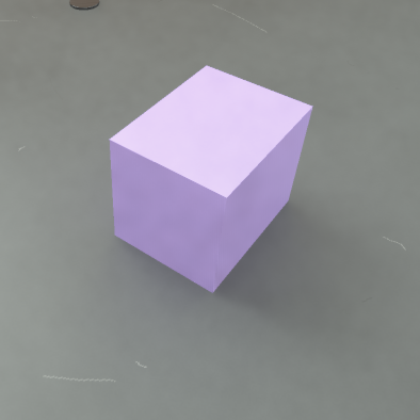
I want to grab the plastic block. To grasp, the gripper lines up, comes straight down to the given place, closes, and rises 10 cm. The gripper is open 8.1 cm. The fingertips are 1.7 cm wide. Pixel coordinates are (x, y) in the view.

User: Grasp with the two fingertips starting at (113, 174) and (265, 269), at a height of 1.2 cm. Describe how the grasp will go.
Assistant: It's held firmly, and lifts cleanly.
